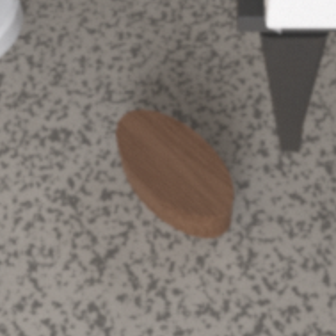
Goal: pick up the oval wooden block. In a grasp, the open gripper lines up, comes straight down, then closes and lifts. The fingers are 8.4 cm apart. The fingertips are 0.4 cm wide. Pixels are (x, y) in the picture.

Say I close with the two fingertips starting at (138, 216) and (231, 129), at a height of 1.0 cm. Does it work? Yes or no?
Yes
